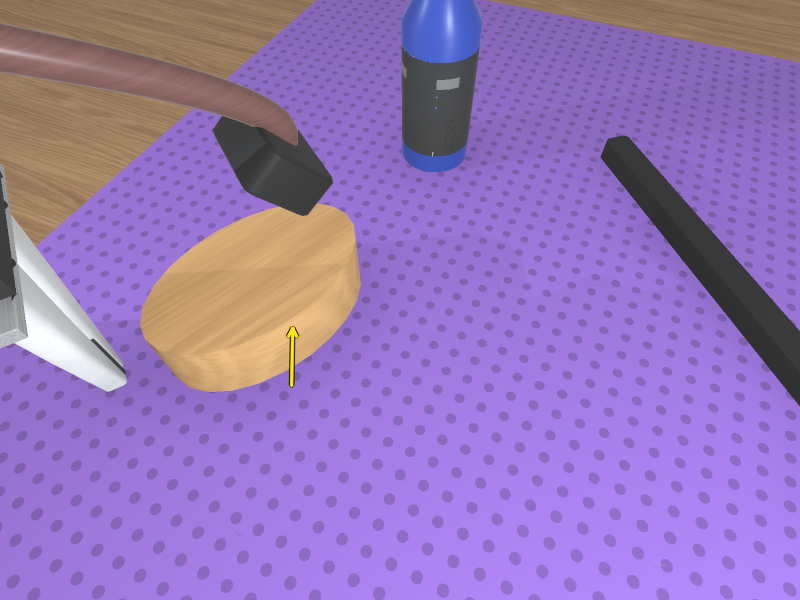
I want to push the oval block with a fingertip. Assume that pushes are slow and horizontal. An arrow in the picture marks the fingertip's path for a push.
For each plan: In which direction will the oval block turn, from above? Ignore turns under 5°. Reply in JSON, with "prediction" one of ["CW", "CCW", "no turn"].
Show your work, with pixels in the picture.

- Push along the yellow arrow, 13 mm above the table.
Center of mass: [263, 293]
Path: [291, 385] to [292, 328]
Looking along the push, its line passes 16 mm right of the center of mass.
Pushing on the right turns it counterclockwise.
Answer: {"prediction": "CCW"}
